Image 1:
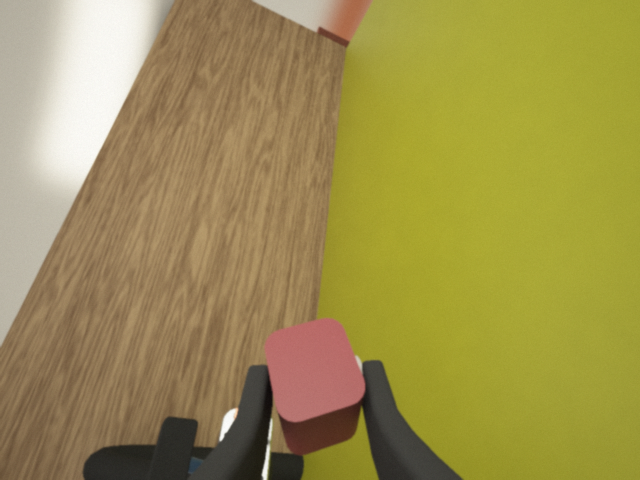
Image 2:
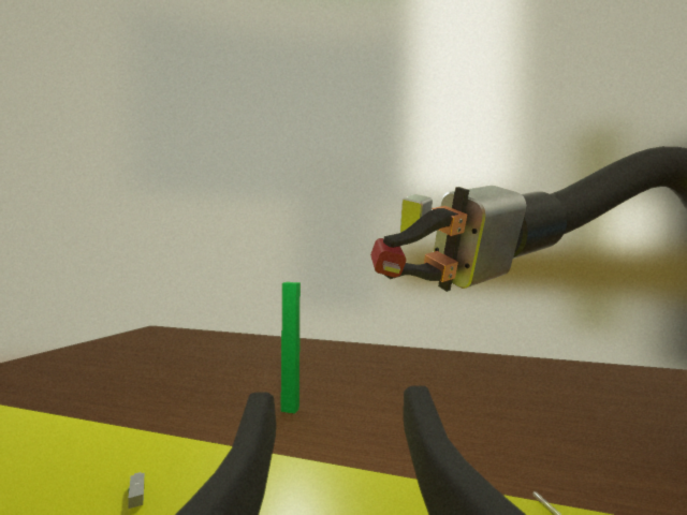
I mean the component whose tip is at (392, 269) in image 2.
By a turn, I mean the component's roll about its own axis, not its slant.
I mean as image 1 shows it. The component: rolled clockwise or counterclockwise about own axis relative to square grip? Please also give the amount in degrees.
counterclockwise, 14 deg
